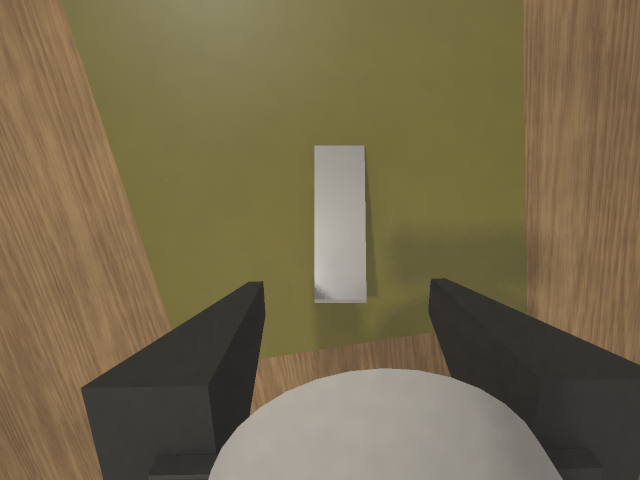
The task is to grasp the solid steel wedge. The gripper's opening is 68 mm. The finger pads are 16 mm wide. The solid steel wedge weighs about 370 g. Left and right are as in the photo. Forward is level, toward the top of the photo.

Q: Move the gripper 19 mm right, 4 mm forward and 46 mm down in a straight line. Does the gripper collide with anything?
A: No.
